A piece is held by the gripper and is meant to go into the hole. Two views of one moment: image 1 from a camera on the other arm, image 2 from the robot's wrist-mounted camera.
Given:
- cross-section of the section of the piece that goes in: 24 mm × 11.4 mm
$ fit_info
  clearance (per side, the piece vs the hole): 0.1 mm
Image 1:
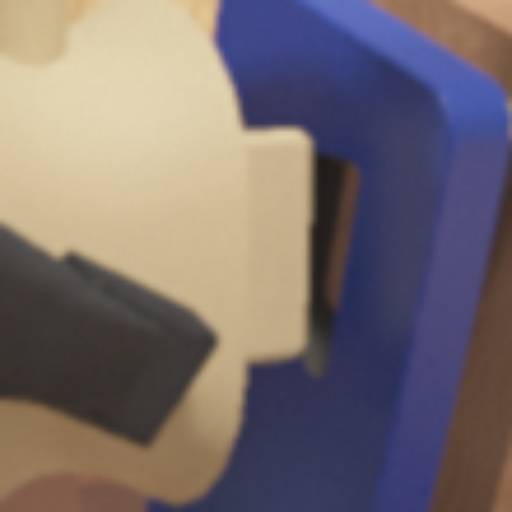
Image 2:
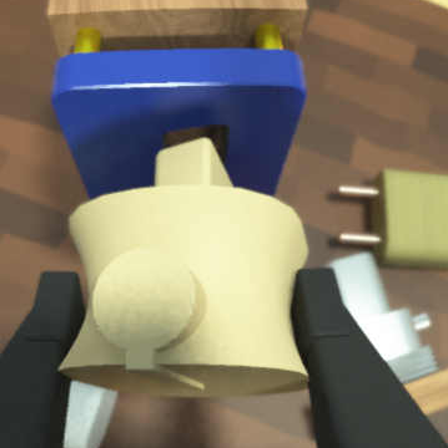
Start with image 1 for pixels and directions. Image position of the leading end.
[280, 236]
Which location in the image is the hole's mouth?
[310, 252]
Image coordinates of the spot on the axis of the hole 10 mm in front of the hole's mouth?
[230, 263]
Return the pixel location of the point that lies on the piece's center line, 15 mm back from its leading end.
[154, 248]
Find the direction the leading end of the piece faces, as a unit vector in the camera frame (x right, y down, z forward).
[0.95, -0.12, 0.30]
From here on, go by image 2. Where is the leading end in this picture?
[196, 169]
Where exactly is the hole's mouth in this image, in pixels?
[195, 155]
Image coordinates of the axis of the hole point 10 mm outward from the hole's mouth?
[196, 200]
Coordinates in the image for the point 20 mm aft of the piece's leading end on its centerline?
[195, 266]
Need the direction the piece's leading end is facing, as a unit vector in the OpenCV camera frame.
[0.02, -0.93, 0.37]
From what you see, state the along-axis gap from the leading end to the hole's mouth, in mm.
4.3
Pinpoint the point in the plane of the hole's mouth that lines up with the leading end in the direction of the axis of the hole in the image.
[195, 150]
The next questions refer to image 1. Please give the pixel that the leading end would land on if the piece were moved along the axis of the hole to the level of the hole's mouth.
[314, 232]
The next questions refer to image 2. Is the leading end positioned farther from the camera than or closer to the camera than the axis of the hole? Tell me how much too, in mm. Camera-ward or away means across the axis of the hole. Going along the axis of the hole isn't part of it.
2.4 mm closer
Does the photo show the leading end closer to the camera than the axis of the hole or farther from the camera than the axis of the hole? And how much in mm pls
2.4 mm closer
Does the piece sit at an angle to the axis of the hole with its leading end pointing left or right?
right
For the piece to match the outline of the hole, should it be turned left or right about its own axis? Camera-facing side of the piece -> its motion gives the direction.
right
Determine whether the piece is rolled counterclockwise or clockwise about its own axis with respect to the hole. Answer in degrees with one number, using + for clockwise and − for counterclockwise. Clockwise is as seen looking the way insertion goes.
-16
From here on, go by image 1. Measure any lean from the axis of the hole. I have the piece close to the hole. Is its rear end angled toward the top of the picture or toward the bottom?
Top
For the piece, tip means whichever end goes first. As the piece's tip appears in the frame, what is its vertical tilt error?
Tip tilted down
